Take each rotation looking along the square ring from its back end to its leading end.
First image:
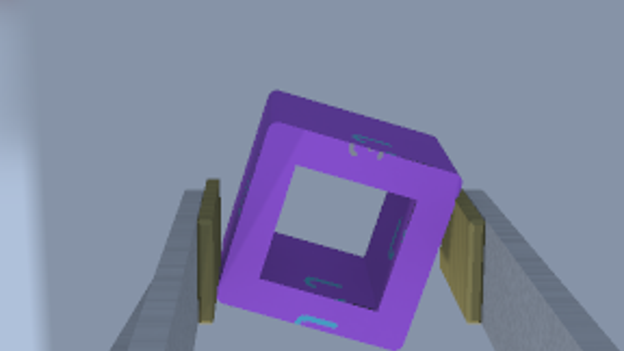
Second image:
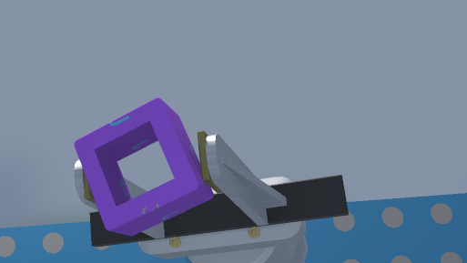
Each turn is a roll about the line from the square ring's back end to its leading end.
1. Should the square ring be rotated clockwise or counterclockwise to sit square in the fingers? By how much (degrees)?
Counterclockwise, 16.9 deg
